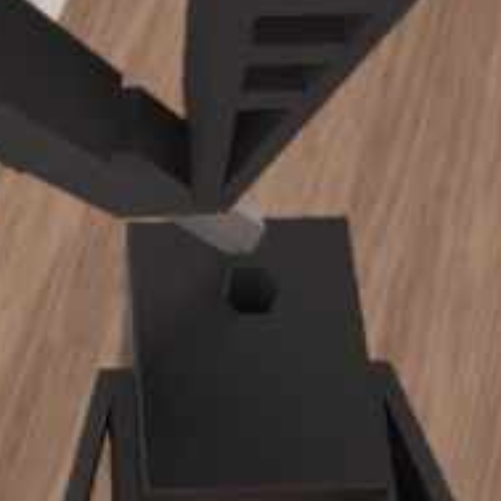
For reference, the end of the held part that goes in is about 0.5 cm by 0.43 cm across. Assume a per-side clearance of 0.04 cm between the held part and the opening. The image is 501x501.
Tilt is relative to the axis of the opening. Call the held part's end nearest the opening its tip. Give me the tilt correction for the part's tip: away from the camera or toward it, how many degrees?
Toward the camera, 19°
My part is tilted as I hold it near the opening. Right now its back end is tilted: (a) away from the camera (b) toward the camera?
b
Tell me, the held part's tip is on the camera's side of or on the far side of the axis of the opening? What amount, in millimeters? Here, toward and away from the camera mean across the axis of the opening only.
far side, 4 mm
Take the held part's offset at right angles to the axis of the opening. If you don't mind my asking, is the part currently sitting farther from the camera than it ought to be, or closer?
farther
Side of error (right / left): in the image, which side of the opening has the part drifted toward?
Left
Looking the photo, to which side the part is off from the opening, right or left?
Left
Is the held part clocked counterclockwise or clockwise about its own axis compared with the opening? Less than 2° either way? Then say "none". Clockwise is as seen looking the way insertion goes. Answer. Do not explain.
clockwise
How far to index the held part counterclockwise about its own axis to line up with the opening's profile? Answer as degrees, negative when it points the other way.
14
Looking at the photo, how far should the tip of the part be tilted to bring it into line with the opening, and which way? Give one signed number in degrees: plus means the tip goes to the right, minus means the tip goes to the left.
-29°
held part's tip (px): (243,231)
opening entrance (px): (250,290)
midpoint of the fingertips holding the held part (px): (53,148)
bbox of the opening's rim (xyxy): [221, 266, 280, 314]
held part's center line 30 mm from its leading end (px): (66,121)
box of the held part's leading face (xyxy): [220, 208, 266, 254]
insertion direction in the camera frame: [0.02, 0.56, 0.83]
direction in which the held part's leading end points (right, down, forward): [0.55, 0.31, 0.77]
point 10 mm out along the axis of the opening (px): (260,234)
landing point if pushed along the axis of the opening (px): (239,255)
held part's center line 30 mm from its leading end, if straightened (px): (276,24)
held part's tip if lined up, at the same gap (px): (254,267)
